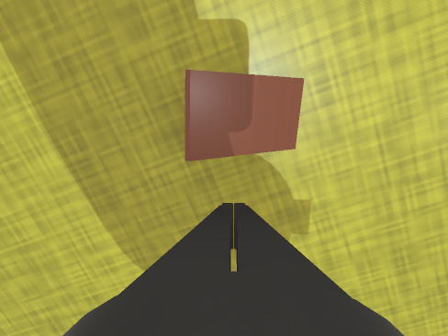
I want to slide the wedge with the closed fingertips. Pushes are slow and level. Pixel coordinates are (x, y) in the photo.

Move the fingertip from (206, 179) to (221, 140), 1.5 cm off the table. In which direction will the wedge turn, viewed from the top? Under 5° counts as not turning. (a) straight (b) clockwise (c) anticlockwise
a
